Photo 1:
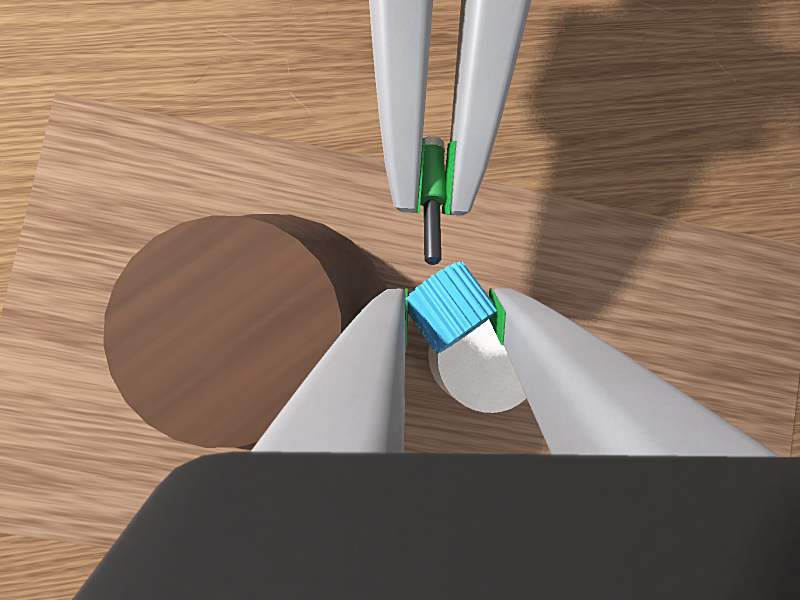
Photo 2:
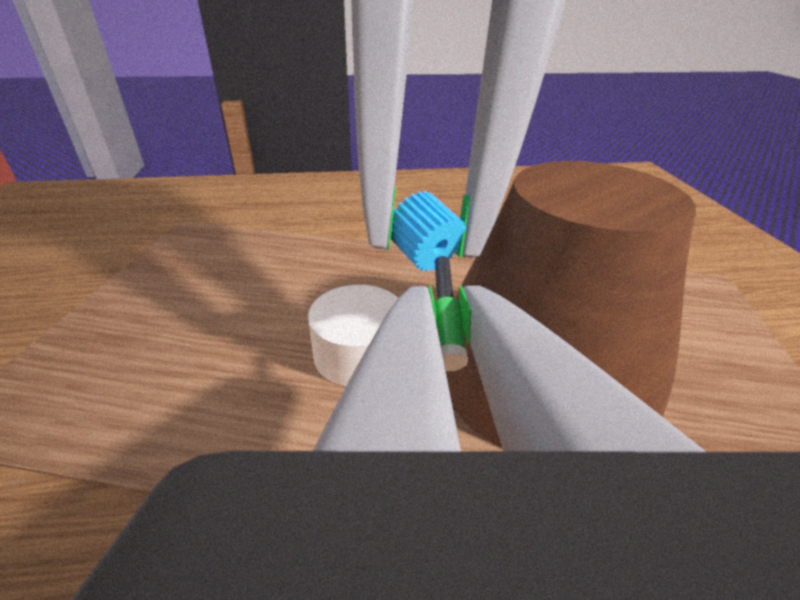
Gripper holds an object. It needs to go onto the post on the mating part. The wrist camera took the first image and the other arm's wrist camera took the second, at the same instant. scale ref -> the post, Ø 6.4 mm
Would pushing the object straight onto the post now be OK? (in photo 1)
No. Swing the object's rear end 34 deg left and 4 deg closer to the camera, pivoting on its leading end. Then guide it straight on.

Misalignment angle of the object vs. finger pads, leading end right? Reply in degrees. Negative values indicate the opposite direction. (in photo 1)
-34
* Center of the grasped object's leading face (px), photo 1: [432, 284]
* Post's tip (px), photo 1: [433, 263]
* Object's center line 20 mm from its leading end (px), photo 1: [465, 328]
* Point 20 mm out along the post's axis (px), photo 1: [434, 315]
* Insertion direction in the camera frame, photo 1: [0.00, -0.97, 0.26]
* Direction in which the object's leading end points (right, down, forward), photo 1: [-0.56, -0.80, 0.21]
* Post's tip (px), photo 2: [441, 259]
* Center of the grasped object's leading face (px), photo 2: [441, 246]
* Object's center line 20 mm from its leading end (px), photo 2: [414, 220]
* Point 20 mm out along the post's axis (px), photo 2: [439, 228]
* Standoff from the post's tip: 8 mm
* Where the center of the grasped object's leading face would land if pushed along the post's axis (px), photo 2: [442, 259]
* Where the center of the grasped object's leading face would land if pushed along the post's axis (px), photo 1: [432, 263]
